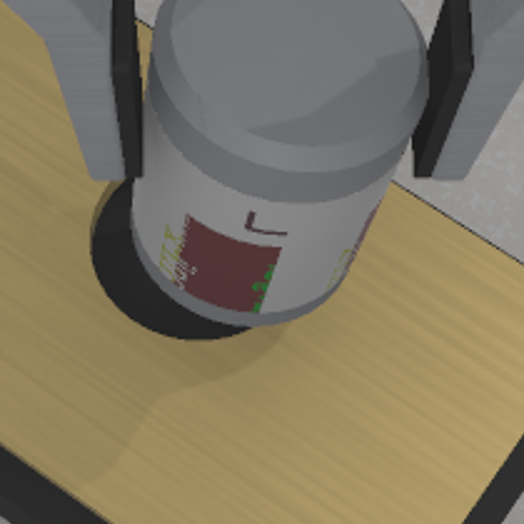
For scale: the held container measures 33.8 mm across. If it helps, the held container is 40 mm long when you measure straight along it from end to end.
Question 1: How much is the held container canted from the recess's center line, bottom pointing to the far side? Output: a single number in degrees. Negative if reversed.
-6
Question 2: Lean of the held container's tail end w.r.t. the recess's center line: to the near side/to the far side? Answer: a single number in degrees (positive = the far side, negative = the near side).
+6
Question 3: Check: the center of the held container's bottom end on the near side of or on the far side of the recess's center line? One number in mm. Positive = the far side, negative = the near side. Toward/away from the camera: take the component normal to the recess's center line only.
-4.5
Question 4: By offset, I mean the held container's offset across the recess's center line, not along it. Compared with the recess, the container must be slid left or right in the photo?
Left
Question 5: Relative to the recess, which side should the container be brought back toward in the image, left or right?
Left
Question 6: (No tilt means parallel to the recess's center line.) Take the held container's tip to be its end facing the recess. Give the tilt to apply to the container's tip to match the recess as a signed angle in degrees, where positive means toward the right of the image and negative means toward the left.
+7°
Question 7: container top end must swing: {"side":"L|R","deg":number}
{"side":"L","deg":7}
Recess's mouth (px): [199, 238]
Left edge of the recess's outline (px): [89, 235]
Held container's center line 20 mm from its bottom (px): [265, 150]
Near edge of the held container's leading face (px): [241, 320]
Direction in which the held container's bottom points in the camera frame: [-0.13, 0.35, 0.93]
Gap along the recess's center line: 10.6 mm
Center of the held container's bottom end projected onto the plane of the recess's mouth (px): [239, 265]
